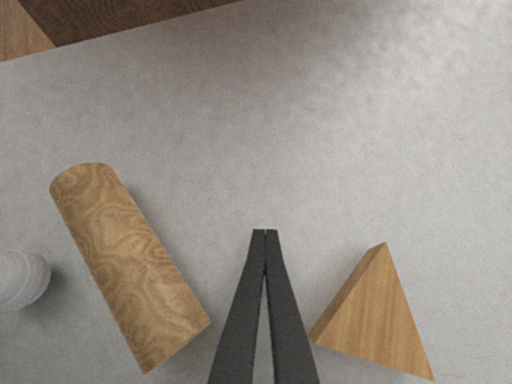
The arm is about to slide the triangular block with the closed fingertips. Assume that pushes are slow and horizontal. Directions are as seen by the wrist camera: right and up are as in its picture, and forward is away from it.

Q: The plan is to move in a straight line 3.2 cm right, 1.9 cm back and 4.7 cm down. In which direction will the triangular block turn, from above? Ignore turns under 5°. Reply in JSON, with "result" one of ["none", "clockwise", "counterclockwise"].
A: {"result": "counterclockwise"}
